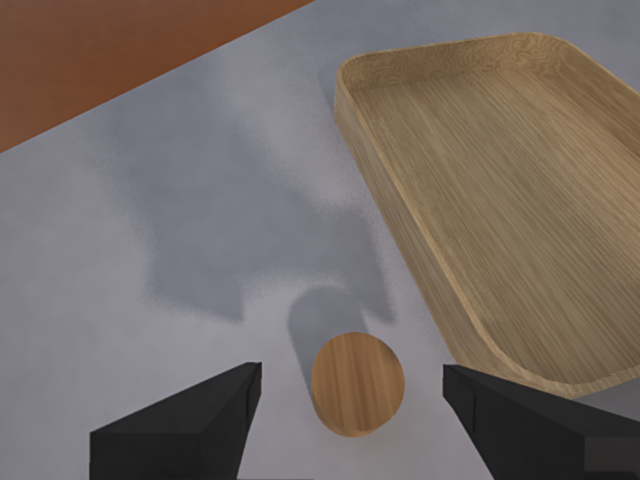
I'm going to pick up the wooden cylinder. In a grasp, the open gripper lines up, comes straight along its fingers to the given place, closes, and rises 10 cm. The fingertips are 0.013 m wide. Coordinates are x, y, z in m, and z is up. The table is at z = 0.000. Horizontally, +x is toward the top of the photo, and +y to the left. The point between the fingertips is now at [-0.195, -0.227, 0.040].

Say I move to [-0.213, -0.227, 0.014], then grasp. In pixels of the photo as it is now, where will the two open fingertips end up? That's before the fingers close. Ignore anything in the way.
[264, 433] and [432, 435]

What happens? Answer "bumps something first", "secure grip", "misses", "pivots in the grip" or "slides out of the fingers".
secure grip

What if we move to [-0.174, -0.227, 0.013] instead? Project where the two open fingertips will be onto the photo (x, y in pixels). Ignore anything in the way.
[271, 346] and [417, 348]

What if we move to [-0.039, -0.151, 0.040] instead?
[166, 126] and [280, 129]

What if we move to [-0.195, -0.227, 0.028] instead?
[265, 384] and [433, 386]

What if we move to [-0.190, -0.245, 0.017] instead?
[304, 379] and [461, 381]
